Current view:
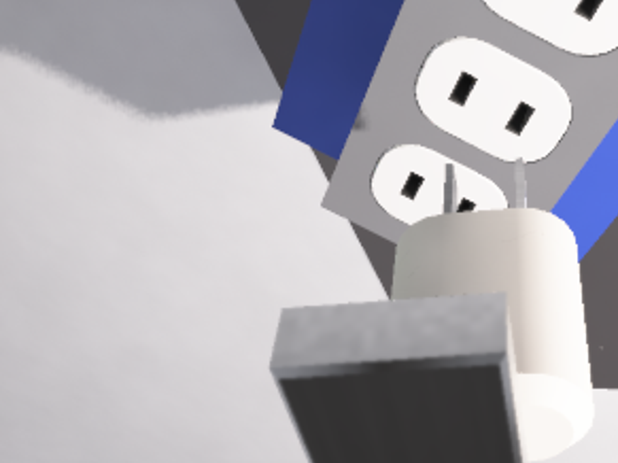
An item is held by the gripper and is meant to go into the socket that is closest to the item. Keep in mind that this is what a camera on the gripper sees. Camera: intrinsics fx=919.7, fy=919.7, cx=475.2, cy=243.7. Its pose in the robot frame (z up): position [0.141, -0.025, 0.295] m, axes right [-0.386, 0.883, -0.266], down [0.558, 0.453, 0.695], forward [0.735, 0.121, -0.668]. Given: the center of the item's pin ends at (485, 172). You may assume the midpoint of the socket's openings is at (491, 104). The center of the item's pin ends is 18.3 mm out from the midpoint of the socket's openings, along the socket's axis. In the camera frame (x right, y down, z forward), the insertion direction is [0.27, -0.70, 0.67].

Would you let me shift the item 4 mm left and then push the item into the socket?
No. Tilt the item's rear end 13° left and 7° to the far side, pivoting on its leading end. Twist it 29° clockwise, as seen from its rear end. Then make that move, and guide it straight in.
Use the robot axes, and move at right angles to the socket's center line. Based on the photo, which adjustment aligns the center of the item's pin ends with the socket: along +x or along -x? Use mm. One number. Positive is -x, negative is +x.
0
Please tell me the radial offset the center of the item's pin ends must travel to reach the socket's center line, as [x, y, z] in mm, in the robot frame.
[0.1, -4.0, 0.0]
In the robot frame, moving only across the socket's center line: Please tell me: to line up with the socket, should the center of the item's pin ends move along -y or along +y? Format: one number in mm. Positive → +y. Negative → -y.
-4
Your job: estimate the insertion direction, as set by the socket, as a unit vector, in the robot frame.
[0.00, 0.00, -1.00]
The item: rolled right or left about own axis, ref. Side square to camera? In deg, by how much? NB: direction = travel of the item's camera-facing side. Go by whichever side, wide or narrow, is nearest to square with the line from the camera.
left, 6°
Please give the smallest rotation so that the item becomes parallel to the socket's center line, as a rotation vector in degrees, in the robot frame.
[12, 9, 0]
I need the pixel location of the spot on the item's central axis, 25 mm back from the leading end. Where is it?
(485, 267)
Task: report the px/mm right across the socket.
5.1
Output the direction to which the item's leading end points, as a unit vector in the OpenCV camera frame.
[0.01, -0.68, 0.73]
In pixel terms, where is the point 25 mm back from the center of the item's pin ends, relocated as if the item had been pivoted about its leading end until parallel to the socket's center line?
(447, 269)
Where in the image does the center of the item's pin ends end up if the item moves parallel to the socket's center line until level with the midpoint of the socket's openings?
(509, 113)
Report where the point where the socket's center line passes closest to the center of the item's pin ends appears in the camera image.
(466, 163)
